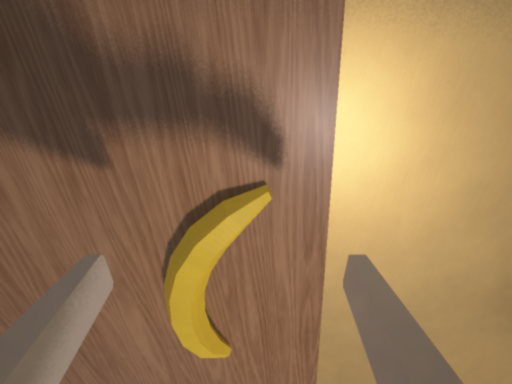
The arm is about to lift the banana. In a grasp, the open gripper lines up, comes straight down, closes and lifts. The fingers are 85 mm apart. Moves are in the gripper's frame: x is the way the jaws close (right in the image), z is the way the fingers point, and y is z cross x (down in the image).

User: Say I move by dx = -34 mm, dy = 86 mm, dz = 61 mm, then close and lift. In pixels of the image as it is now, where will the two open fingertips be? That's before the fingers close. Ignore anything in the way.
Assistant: (134, 294) and (253, 293)

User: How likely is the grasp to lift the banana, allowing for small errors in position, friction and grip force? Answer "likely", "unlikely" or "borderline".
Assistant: likely
